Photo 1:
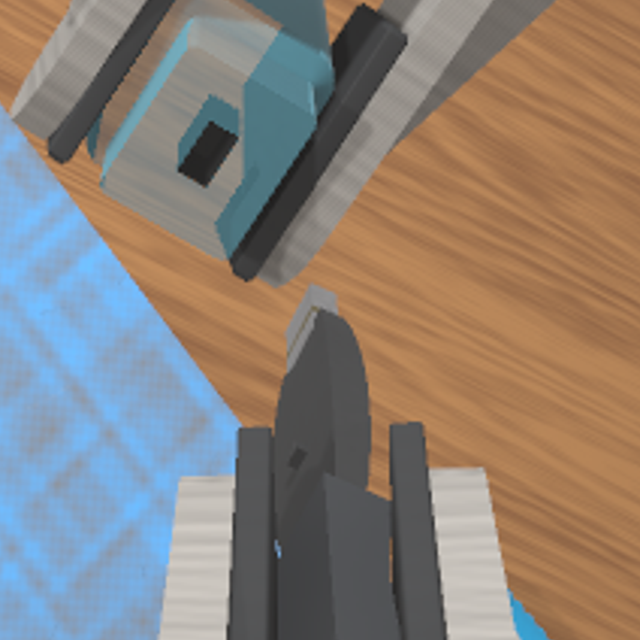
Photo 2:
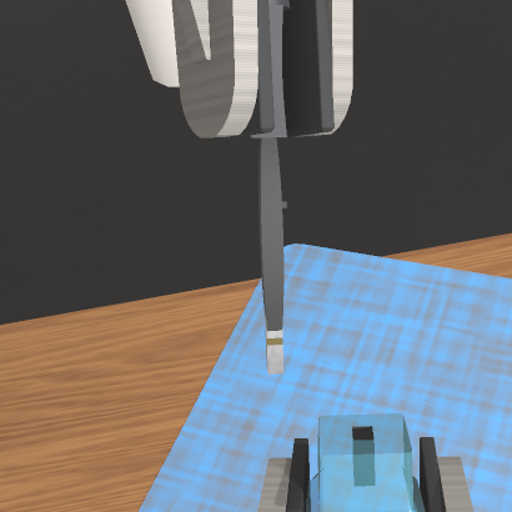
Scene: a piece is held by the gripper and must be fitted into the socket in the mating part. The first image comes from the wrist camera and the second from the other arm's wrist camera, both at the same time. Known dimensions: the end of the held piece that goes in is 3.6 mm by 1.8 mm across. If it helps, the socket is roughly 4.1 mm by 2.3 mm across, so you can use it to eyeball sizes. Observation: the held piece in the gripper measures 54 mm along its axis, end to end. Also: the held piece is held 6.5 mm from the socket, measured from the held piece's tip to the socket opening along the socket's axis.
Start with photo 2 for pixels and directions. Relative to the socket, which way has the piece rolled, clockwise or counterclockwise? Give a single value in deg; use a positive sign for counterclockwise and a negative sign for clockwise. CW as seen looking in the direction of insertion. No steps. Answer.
6.4
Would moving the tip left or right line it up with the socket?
right
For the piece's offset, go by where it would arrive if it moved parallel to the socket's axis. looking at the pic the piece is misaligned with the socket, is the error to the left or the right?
to the left
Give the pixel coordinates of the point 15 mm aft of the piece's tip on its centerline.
(271, 239)
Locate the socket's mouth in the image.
(362, 433)
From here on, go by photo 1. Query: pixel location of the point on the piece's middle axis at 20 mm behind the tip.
(322, 476)
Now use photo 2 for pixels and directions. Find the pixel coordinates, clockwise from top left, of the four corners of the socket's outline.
(352, 426), (372, 426), (374, 439), (353, 440)
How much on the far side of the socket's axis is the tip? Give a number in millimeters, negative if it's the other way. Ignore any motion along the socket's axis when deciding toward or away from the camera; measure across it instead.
3
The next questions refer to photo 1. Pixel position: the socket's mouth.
(207, 154)
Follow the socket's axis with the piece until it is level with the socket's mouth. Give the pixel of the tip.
(307, 267)
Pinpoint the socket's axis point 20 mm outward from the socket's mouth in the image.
(202, 286)
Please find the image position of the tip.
(310, 311)
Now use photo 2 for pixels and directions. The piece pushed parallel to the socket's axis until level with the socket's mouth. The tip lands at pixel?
(276, 425)
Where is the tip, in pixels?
(275, 369)
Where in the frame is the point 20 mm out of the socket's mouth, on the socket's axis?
(358, 255)
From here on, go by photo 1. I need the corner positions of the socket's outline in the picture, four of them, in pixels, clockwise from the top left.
(209, 120), (239, 137), (206, 188), (176, 170)
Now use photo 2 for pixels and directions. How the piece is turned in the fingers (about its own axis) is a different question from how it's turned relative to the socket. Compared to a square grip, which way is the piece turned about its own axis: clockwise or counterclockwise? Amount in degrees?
27.7° clockwise
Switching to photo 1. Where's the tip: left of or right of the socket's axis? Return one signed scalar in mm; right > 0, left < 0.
6
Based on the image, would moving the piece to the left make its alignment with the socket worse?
No
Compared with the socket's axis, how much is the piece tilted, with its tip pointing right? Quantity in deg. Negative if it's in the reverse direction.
0.0
